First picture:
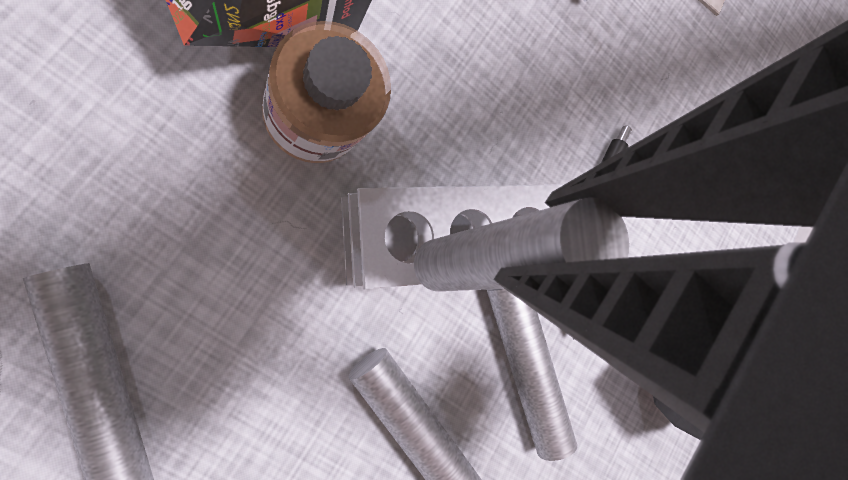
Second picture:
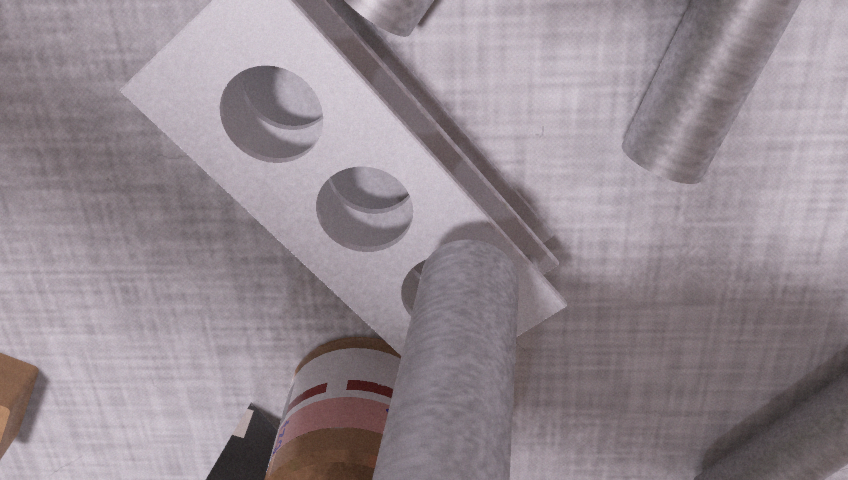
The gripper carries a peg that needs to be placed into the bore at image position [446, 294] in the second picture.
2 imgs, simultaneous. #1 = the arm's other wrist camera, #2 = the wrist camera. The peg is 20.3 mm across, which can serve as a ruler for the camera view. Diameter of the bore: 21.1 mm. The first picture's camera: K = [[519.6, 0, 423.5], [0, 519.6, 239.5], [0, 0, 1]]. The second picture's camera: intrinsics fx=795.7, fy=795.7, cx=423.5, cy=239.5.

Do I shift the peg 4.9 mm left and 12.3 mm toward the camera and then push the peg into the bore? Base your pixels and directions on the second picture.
Not yet. That move goes the wrong way. Swing the peg's back end 5.0° right, pivoting on its tip. Move the peg 4.9 mm left and 12.3 mm away from the camera. Then slide it straight in.
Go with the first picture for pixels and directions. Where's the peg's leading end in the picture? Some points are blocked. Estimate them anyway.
(438, 265)
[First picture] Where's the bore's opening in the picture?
(409, 237)
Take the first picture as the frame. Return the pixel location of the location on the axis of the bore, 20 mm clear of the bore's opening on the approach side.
(427, 235)
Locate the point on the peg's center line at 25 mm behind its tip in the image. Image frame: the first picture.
(468, 260)
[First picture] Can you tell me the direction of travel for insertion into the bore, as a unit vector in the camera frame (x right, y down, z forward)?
[-0.35, 0.03, 0.94]
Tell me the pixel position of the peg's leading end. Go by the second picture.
(469, 281)
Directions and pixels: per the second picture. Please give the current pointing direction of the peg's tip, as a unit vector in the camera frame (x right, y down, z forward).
[0.13, -0.52, 0.85]
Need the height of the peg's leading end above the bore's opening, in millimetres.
12.9
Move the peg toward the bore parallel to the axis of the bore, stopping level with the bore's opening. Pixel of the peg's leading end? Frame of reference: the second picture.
(469, 249)
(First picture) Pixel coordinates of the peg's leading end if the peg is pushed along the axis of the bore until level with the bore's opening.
(426, 264)
